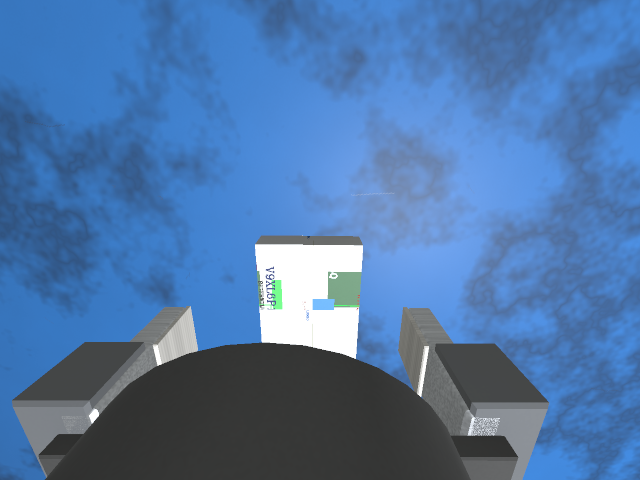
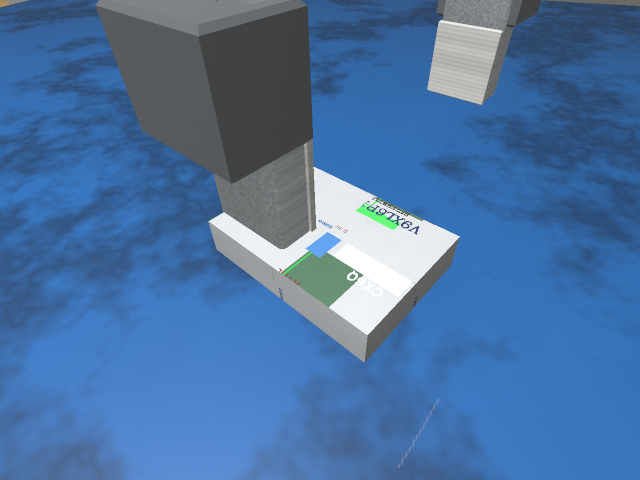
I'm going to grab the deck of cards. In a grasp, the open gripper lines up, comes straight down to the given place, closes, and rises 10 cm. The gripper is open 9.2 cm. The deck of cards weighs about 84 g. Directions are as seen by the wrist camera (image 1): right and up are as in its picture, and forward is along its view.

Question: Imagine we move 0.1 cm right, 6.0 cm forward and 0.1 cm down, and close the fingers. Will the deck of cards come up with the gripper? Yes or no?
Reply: Yes

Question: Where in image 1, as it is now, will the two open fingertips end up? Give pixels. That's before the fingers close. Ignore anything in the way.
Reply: (238, 299) and (374, 300)
